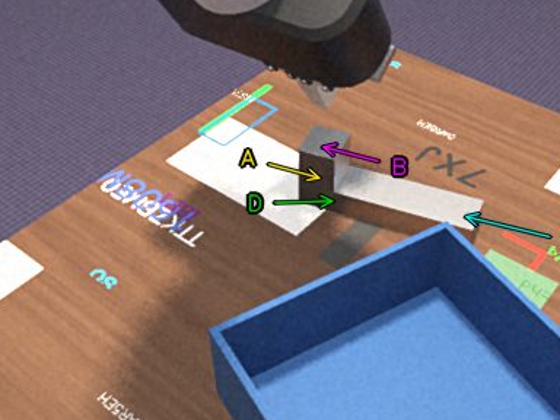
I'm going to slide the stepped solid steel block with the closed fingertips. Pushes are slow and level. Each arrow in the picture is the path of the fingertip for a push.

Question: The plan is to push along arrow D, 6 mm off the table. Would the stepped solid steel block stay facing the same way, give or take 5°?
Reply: No
